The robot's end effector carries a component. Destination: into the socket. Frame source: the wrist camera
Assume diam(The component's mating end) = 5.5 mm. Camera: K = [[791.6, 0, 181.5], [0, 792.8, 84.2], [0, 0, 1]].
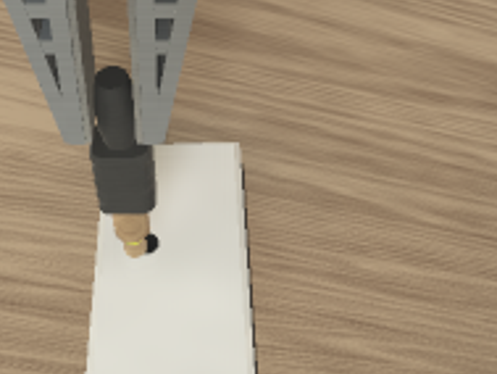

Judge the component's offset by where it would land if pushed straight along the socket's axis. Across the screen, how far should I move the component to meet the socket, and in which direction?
3.1 mm to the right
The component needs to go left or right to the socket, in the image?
Right
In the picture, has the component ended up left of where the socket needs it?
Yes
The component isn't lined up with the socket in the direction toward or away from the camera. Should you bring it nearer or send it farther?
Farther
